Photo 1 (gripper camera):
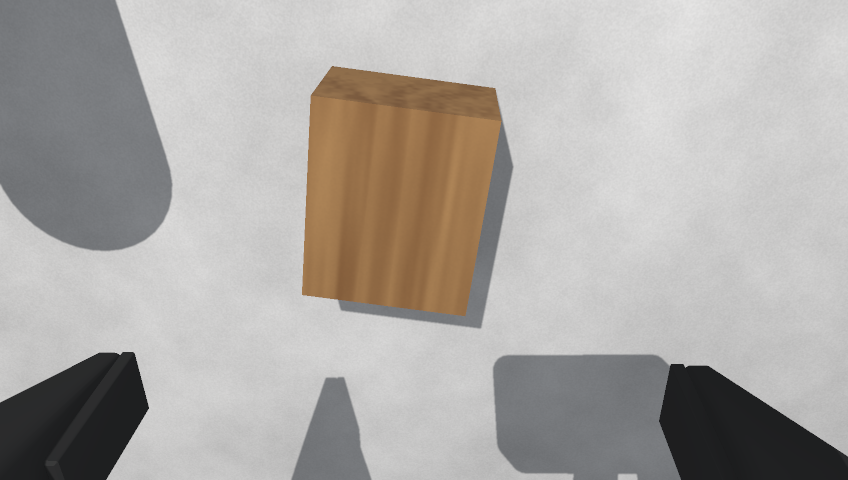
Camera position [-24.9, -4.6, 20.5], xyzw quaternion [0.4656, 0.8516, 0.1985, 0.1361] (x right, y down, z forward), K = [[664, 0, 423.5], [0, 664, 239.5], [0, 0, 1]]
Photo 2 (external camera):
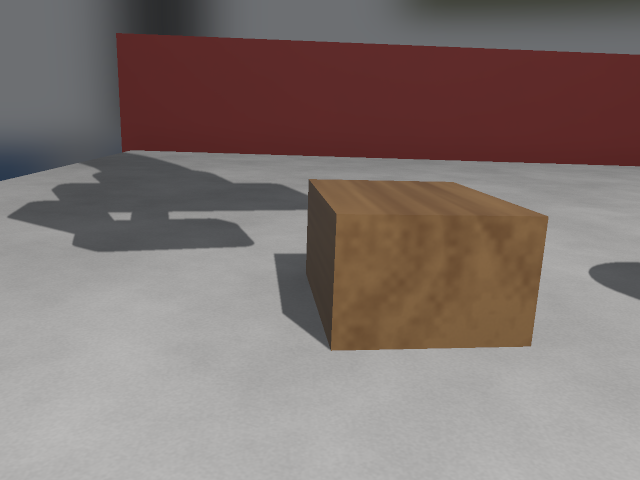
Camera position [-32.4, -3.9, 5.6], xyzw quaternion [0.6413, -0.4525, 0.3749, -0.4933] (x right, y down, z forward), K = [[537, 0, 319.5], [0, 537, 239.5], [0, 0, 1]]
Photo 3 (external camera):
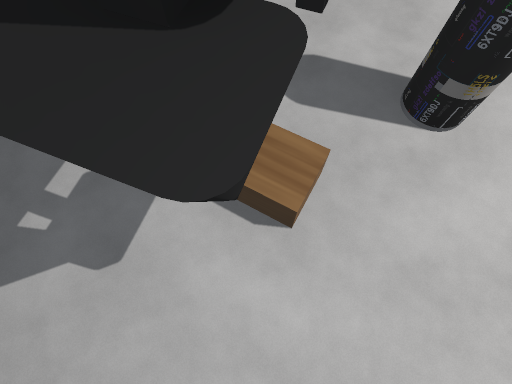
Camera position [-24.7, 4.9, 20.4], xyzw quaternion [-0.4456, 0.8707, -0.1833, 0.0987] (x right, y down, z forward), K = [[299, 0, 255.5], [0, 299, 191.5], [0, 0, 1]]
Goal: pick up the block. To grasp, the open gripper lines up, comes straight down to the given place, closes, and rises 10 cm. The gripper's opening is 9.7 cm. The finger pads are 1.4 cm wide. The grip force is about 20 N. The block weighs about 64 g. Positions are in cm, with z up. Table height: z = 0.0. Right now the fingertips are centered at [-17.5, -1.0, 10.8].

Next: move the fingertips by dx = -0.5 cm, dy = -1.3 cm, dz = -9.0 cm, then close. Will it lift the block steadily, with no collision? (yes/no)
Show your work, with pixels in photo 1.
Open fingertips: [232, 155] and [556, 158]
Their height above the table: 1.8 cm
Way in: clear.
The fingers overlap it by 1.5 cm from their tips.
Width at the pads: 5.1 cm
Once gripped, the pads press on it about 5° from head-on.
Weight: about 64 g
Center of mass: [398, 191], 1.2 cm horizontally from the middle of where it's gripped
The pads can hold that.
Answer: yes

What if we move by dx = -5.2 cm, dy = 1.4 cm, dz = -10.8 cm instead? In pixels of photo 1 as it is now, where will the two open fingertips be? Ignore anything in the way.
[395, 57] and [719, 57]

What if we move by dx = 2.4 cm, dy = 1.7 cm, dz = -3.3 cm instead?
[228, 384] and [615, 393]

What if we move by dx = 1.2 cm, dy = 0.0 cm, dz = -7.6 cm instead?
[236, 240] and [564, 244]

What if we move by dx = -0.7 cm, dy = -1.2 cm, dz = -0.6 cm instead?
[111, 308] and [629, 318]
